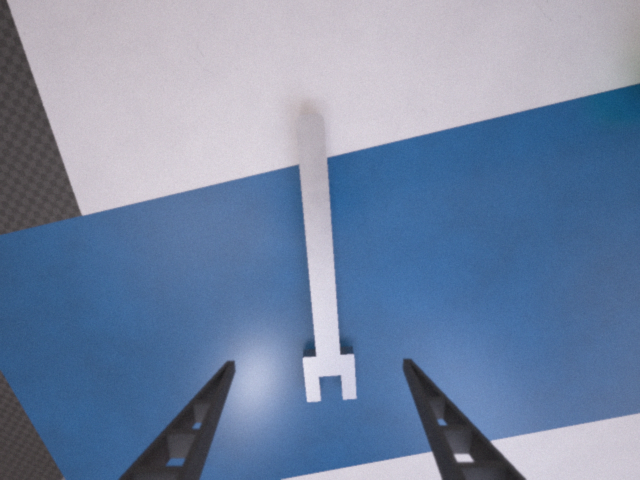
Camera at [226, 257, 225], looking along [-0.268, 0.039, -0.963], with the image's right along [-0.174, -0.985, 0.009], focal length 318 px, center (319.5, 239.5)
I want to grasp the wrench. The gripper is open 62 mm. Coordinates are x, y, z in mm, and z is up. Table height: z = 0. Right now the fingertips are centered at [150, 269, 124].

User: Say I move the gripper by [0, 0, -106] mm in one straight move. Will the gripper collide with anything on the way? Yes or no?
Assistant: No
